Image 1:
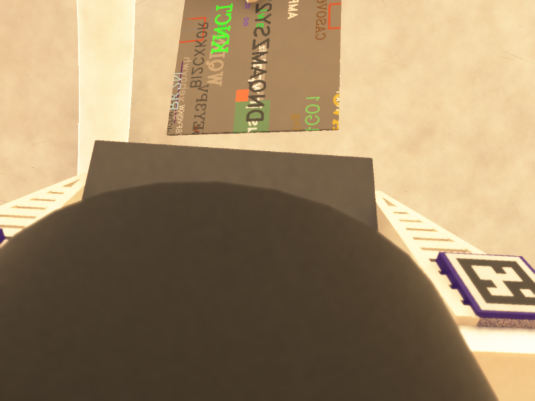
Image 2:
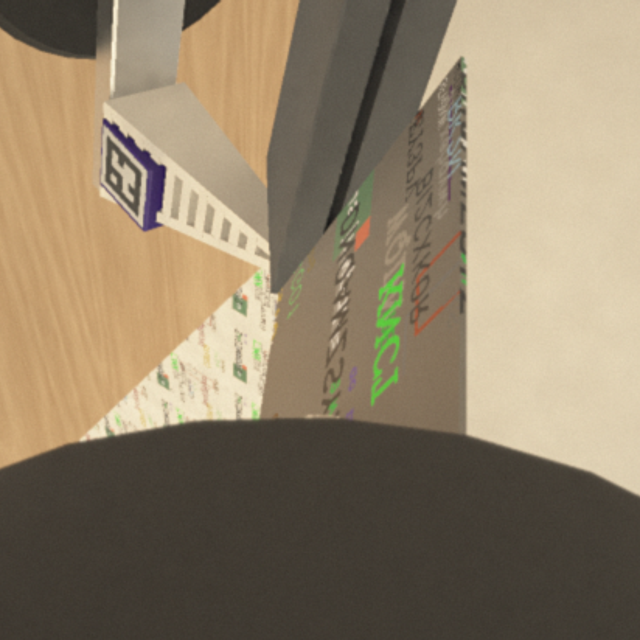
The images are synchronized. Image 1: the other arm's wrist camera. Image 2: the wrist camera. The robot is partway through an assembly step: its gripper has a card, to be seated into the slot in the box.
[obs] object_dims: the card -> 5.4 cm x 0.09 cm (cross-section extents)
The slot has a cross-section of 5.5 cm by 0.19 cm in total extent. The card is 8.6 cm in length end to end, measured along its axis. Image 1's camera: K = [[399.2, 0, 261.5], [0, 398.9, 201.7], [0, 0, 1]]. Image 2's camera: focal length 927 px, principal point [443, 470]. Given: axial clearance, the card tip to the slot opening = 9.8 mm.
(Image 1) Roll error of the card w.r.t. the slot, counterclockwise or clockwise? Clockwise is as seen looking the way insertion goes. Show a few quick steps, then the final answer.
Across its tip, its midline runs from [170, 135] to [333, 130]
Matched to the slot, that would run from [163, 125] to [331, 140]
So it's rolled about 16° clockwise
=> Clockwise

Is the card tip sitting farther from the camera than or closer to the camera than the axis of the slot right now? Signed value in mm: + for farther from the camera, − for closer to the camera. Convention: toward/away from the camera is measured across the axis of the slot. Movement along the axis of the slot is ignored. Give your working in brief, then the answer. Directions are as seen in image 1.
Image 1: tip at [248, 132], slot at [225, 159]
Image 2: tip at [360, 190], slot at [364, 114]
Let g be the gap along the axis, d the offset away from image 1's camera, and s the offset to the right in image 1
s ≈ 6.3 mm
In image 1 it looks 8.8 mm out along the axis: 0.88 g - 0.47 d + 0.01 s = 8.8
In image 2 it looks -2.1 mm across the axis (right is positive): 0.94 d - 0.33 s = -2.1
Solving: g = 9.9 mm, d = 0.0 mm
=> 0.0

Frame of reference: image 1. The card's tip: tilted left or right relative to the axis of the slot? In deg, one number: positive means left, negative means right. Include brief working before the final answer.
Tip at [248, 132]
30 mm back along its center line: [255, 47]
If it were straight, that would be at [252, 55]
The difference has a component of 1.8 px right
At about 3.05 px/mm, that's 1.8 / 3.05 = 0.6 mm
Its back end leans asin(0.6 / 30) = 1° that way, so its tip points left
=> 1

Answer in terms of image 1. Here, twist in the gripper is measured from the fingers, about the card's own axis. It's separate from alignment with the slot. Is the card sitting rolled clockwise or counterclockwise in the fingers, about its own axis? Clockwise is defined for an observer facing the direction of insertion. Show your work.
Across its tip, its midline runs from [170, 135] to [333, 130]
Square in the fingers, that would run from [162, 116] to [324, 147]
So it's rolled about 30° clockwise
=> Clockwise

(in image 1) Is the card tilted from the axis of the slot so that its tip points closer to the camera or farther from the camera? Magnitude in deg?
8° farther

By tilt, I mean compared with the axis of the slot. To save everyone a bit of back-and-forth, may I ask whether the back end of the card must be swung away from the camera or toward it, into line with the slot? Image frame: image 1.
Away
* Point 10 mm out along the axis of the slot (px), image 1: [227, 130]
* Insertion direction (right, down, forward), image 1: [-0.04, 0.92, -0.38]
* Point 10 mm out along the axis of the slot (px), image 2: [370, 157]
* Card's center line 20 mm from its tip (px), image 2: [351, 284]
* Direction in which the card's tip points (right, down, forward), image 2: [0.01, -0.83, 0.56]
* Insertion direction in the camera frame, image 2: [-0.12, -0.84, 0.53]
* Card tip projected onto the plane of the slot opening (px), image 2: [355, 148]
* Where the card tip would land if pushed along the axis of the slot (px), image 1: [246, 161]

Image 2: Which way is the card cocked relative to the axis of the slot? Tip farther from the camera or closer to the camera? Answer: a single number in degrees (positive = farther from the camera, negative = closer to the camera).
1

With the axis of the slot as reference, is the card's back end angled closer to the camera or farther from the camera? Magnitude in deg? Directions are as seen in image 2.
1° closer
